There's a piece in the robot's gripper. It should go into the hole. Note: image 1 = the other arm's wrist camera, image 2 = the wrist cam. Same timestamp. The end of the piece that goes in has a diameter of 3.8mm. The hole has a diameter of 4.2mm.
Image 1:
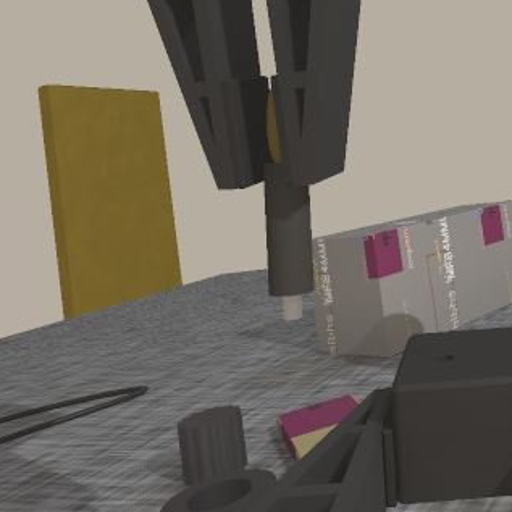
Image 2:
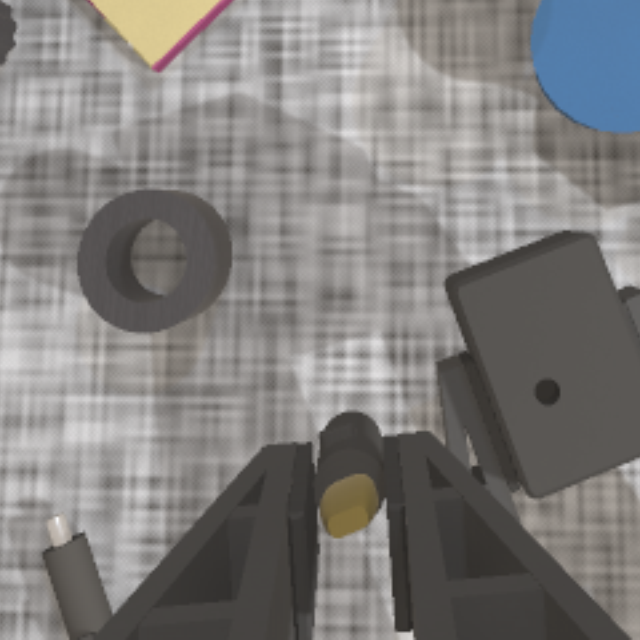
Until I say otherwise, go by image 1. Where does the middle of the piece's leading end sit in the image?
[293, 318]
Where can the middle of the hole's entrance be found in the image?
[443, 358]
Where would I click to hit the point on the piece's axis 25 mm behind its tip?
[287, 198]
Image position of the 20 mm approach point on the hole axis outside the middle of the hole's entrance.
[437, 258]
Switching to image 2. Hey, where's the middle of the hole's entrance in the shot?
[547, 392]
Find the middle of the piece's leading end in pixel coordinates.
[352, 435]
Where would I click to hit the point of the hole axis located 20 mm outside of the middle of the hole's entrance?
[568, 413]
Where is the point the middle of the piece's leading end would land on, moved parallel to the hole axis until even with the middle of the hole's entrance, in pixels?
[352, 425]
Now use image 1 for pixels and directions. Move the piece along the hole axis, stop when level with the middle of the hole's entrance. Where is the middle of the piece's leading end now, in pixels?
[295, 360]
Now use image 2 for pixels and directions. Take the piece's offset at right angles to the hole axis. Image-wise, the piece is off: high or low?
Low
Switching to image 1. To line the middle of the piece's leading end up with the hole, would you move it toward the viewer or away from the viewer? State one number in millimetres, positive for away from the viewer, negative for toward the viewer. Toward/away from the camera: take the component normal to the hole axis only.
-12
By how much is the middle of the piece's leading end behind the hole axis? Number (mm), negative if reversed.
12
